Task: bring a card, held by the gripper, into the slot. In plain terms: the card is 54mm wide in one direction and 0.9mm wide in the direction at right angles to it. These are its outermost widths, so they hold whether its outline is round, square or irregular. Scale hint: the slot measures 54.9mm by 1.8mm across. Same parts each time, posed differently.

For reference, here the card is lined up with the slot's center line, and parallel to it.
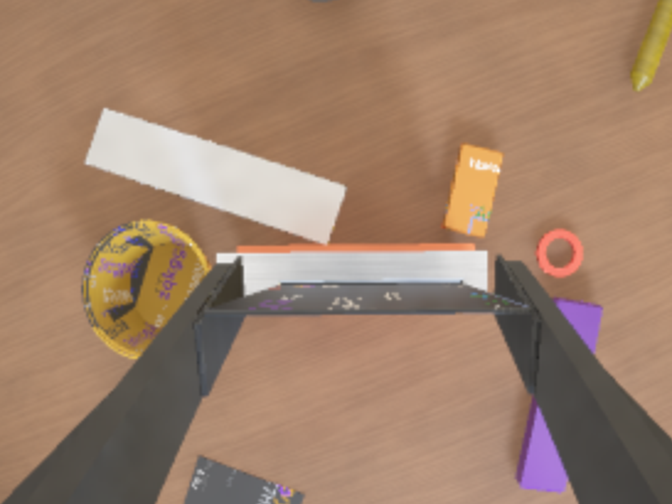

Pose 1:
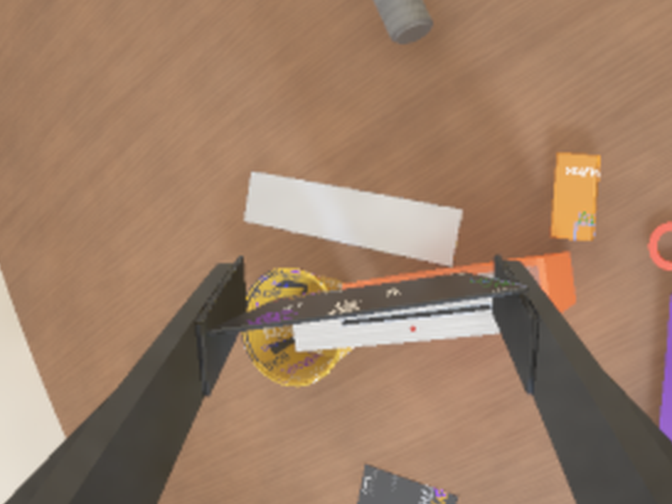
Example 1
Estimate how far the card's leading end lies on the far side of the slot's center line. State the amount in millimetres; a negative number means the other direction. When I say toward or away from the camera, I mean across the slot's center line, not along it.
-5.6
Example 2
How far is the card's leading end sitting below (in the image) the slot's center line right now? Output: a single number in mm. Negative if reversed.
-12.0

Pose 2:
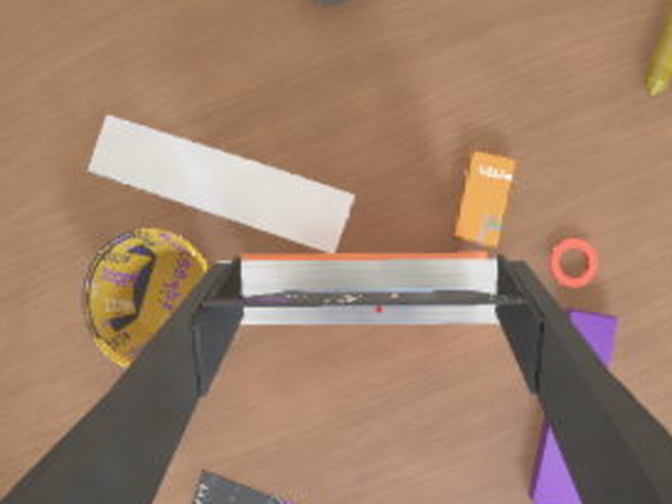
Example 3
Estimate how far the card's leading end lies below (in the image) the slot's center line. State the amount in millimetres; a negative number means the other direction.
-0.4
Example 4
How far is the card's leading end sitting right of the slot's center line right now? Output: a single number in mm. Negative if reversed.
0.0
